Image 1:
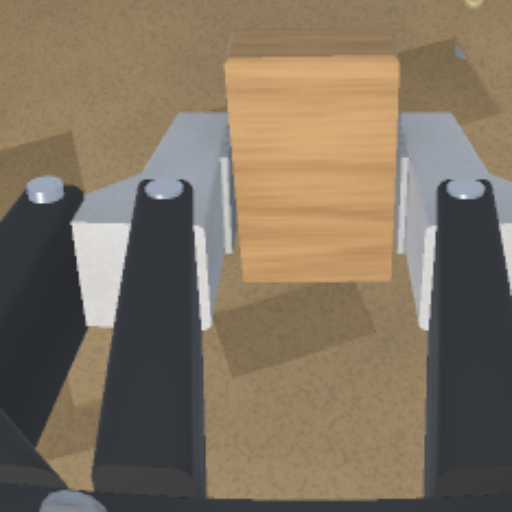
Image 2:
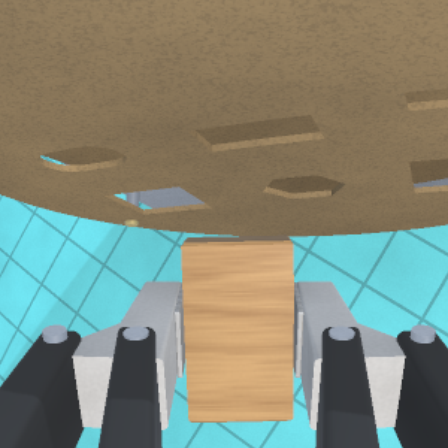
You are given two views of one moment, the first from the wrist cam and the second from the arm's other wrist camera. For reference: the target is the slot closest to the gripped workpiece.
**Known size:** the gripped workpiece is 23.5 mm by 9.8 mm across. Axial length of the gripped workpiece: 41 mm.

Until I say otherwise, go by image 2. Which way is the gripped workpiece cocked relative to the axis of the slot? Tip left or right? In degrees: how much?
left, 1°

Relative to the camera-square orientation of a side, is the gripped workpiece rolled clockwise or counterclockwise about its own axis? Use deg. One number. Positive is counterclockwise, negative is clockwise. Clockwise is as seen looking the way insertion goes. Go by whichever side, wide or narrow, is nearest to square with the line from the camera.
0

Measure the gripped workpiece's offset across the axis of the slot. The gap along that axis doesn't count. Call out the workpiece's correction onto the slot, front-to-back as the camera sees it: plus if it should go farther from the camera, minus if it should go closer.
+0.7 mm

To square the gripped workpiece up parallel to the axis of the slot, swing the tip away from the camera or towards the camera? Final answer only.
away

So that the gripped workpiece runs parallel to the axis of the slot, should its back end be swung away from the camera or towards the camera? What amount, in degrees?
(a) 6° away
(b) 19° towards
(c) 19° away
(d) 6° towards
b

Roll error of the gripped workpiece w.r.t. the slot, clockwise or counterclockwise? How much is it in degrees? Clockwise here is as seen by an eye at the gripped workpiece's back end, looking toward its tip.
clockwise, 20°

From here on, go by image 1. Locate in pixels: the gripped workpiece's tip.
(317, 264)

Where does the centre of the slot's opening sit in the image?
(292, 322)

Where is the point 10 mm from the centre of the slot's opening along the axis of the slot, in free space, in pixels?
(291, 299)

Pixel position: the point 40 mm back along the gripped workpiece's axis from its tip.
(312, 48)

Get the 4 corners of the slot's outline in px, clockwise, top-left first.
(210, 311), (349, 268), (376, 332), (232, 378)

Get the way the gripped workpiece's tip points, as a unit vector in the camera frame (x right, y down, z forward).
[0.02, 0.87, 0.49]

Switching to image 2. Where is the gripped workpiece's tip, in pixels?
(237, 238)

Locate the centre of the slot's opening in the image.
(257, 134)

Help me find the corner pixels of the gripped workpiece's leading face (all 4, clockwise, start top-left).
(187, 237), (286, 235), (290, 240), (184, 242)

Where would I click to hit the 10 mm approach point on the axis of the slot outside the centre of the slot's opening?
(257, 176)

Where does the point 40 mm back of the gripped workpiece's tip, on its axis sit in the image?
(240, 410)

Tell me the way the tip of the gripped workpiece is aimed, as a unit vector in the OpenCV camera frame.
[-0.02, -0.99, -0.16]

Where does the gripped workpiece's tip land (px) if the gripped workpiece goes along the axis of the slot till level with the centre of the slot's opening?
(237, 133)

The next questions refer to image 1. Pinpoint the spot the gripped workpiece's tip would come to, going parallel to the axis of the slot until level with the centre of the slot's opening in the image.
(316, 325)

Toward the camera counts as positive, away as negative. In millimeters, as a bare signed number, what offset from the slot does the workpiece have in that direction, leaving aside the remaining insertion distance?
0.7

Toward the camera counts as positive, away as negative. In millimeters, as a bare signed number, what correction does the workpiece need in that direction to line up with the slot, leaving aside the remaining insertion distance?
-0.7
